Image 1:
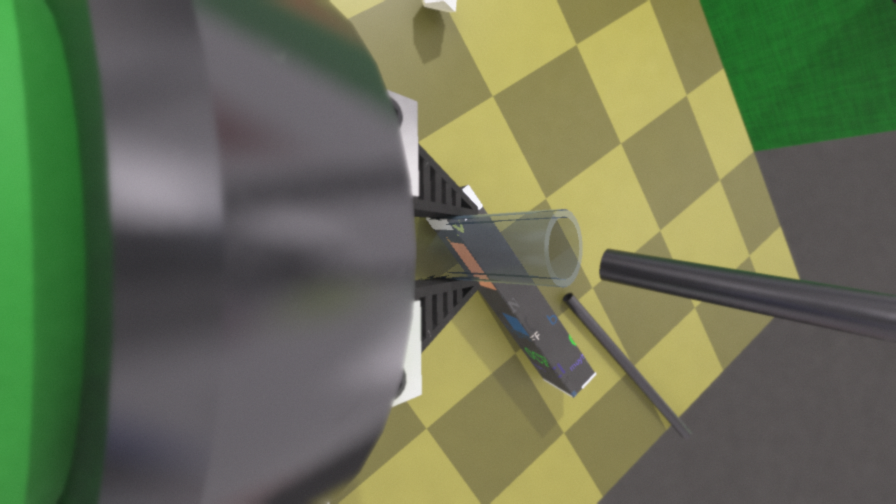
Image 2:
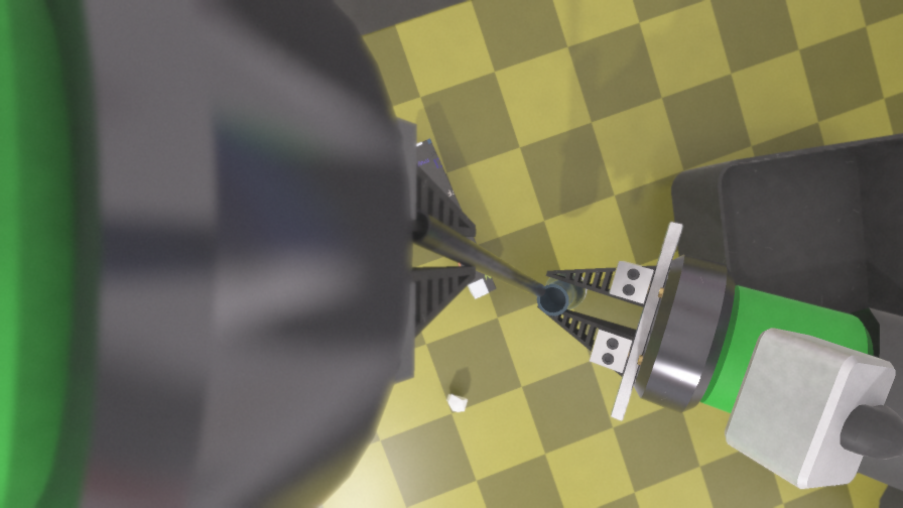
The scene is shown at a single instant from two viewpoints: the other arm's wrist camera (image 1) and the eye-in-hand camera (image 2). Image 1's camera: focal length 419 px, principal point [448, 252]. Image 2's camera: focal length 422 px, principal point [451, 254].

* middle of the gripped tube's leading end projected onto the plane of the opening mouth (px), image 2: [540, 289]
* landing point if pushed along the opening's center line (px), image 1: [581, 263]
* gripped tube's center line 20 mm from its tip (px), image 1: [722, 286]

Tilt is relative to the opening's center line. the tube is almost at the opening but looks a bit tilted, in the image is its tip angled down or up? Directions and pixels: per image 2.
its tip is angled down.

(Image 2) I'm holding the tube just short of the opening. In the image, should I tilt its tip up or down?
Up
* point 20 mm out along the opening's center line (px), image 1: [676, 248]
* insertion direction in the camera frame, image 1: [-0.73, -0.01, 0.69]
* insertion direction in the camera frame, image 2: [0.36, 0.00, 0.93]
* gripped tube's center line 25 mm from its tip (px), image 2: [528, 284]

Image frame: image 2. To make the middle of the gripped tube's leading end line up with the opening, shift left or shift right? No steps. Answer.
right

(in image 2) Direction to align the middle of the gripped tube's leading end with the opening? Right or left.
right
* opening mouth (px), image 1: [564, 248]
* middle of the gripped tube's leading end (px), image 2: [538, 290]

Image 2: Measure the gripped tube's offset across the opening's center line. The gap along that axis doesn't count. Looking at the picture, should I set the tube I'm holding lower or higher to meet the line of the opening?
lower

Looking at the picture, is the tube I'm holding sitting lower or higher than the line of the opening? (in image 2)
higher
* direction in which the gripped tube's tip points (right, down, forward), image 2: [0.37, 0.17, 0.91]
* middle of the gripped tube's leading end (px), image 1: [605, 264]
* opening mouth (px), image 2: [552, 300]
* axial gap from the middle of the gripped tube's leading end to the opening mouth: 0.0052 m
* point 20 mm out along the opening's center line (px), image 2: [546, 304]
